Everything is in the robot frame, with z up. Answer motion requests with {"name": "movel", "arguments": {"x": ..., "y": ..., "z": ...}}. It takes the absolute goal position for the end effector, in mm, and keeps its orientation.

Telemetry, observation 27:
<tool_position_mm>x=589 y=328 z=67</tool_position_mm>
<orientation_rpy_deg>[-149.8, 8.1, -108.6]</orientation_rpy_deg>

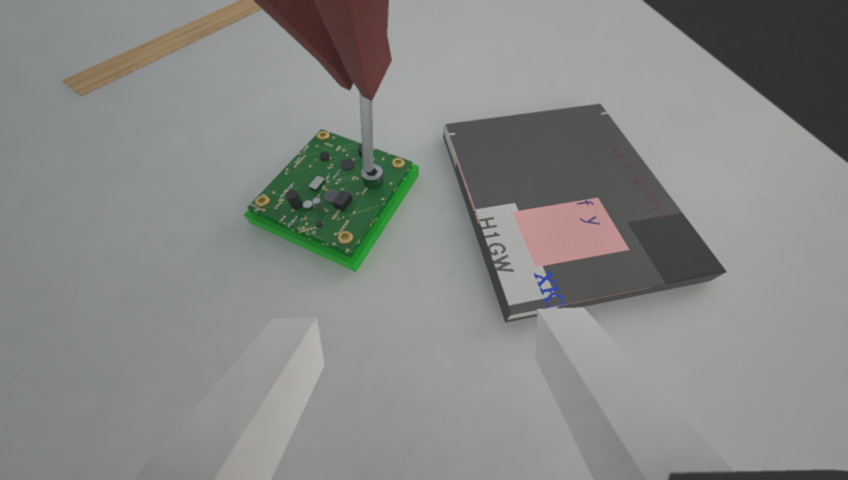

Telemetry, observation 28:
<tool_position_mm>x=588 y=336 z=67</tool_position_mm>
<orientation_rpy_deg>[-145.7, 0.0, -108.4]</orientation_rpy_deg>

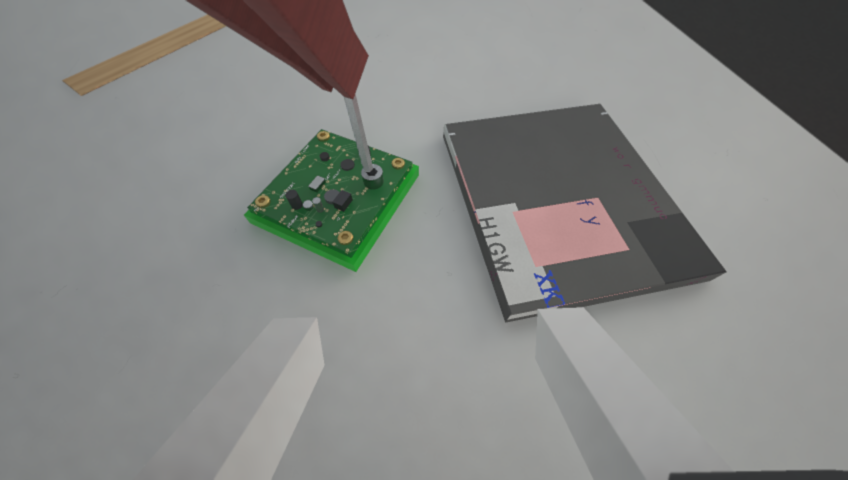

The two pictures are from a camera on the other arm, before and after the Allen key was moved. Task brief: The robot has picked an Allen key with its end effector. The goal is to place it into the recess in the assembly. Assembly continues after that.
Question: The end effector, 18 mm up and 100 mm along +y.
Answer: {"name": "movel", "arguments": {"x": 588, "y": 436, "z": 85}}

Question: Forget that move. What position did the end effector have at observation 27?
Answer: x=589 y=328 z=67

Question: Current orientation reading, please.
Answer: [-145.7, 0.0, -108.4]
